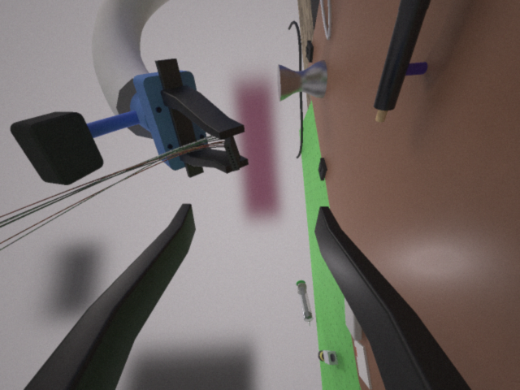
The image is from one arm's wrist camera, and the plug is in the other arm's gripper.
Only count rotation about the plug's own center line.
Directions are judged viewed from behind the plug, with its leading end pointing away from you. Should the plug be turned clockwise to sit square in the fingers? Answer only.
No
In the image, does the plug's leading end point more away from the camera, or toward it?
Toward
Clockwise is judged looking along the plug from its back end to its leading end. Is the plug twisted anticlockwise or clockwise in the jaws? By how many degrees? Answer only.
Clockwise, 10.4 degrees
